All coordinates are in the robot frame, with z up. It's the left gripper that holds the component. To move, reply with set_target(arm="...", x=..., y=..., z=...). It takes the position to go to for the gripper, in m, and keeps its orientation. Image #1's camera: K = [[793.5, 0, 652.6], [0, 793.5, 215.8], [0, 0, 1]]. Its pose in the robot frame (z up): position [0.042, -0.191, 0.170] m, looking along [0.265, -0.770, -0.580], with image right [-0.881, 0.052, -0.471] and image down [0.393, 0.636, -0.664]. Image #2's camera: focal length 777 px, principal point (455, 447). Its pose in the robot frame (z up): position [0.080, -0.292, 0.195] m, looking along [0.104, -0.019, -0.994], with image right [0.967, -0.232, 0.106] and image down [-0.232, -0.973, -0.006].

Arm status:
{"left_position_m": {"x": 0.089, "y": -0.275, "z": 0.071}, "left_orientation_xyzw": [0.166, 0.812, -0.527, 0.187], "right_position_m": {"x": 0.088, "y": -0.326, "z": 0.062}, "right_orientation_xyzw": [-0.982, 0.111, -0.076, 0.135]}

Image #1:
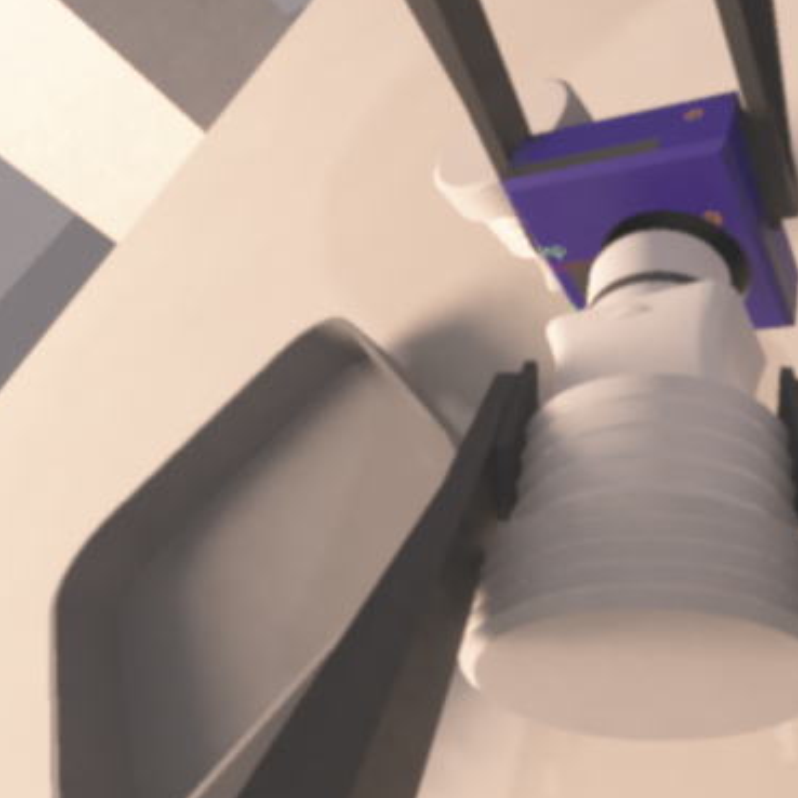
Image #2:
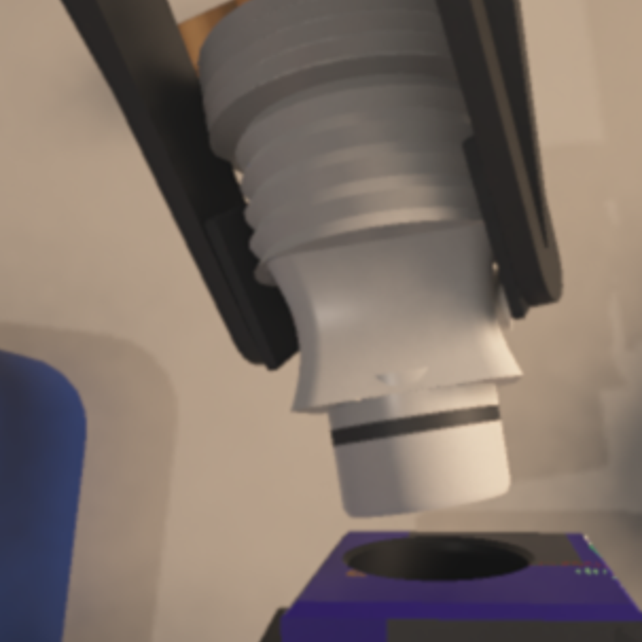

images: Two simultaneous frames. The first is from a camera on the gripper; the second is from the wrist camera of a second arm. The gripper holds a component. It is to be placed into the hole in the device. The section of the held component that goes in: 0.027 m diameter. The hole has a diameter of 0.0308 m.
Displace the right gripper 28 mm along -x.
set_target(arm="right", x=0.060, y=-0.326, z=0.062)
